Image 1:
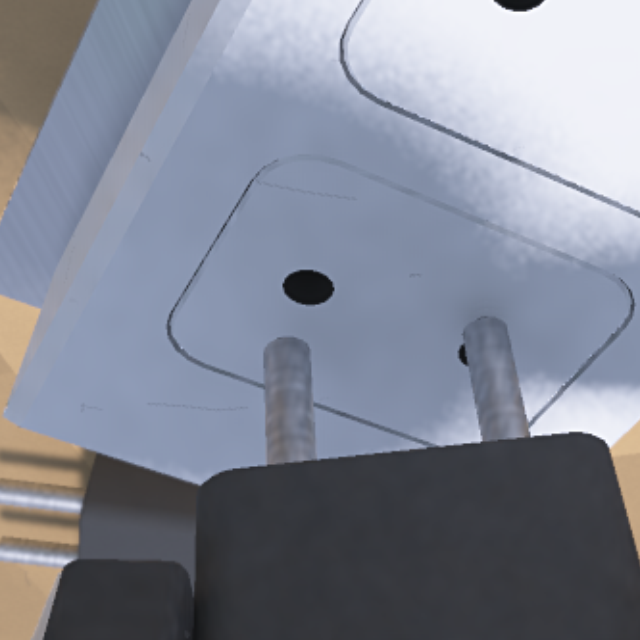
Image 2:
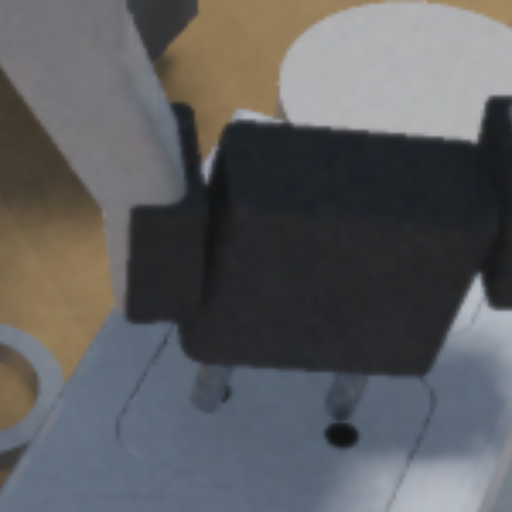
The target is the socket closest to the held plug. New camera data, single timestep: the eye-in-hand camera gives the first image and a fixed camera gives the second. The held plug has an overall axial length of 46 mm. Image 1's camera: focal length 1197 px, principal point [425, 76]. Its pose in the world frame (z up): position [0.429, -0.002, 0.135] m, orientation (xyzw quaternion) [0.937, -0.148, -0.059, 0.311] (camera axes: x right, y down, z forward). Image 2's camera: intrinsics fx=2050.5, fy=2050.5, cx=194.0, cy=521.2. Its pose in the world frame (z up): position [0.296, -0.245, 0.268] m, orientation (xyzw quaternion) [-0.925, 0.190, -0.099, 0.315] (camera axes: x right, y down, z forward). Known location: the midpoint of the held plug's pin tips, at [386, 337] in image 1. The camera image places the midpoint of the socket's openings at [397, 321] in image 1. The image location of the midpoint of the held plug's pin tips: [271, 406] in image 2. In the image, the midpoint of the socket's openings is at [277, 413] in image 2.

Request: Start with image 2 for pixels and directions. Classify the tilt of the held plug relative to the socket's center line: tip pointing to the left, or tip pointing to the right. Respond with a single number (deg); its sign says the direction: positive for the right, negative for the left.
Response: -9
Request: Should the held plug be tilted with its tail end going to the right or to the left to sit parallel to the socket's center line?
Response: left
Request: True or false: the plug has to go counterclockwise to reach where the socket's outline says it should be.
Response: False.
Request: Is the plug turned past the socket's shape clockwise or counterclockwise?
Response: counterclockwise
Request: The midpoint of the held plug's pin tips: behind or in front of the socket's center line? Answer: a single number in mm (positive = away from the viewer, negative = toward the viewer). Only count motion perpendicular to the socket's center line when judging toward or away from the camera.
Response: -0.5
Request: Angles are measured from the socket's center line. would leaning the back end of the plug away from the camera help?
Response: yes
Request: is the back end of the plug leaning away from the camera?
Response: no
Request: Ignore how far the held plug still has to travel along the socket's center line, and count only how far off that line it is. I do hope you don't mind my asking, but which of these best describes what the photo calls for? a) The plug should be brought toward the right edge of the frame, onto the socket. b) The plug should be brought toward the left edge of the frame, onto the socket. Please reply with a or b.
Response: a
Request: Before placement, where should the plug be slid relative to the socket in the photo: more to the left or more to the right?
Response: It should be slid more to the right.
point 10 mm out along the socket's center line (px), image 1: [393, 406]
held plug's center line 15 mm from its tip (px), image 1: [403, 478]
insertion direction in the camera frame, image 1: [0.02, -0.60, 0.80]
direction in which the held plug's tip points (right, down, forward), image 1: [-0.12, -0.65, 0.75]
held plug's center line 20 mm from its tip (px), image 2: [309, 311]
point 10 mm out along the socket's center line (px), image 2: [284, 363]
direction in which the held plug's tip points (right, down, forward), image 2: [-0.21, 0.57, 0.80]
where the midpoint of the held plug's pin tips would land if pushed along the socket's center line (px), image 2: [270, 414]
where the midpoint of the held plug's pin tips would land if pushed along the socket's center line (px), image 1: [387, 322]
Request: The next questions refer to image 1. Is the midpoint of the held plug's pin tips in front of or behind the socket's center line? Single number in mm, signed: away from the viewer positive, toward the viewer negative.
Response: 0.3
